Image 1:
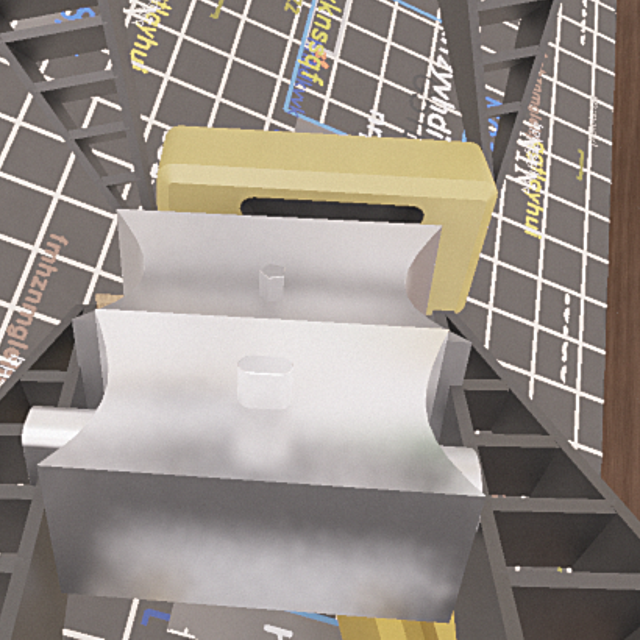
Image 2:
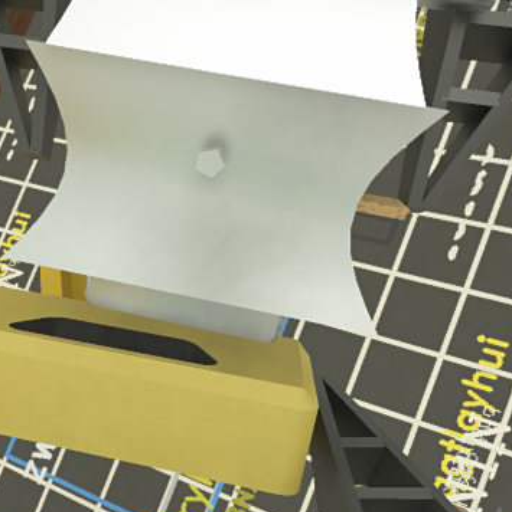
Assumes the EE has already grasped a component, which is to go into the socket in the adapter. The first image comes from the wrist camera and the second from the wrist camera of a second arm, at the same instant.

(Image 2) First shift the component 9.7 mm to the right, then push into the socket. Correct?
No. That move goes the wrong way. Swing the component's tail end 5 degrees further from the camera, pivoting on its tip. Shift the component 9.7 mm to the left. Then slide it straight in.
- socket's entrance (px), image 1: (329, 228)
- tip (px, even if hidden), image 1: (276, 244)
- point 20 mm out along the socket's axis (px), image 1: (335, 300)
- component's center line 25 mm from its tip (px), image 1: (270, 333)
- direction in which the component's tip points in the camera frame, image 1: [0.08, -0.56, 0.82]
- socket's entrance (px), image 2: (115, 337)
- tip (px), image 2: (181, 315)
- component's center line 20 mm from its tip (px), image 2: (207, 188)
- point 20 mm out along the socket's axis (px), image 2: (133, 212)
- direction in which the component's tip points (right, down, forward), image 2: [-0.15, 0.91, 0.37]
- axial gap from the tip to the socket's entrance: 5.3 mm
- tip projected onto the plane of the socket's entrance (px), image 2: (175, 347)
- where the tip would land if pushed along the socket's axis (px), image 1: (276, 227)
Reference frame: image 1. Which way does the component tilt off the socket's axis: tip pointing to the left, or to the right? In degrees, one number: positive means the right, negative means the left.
+2
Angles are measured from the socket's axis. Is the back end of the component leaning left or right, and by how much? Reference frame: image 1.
Left, 2°
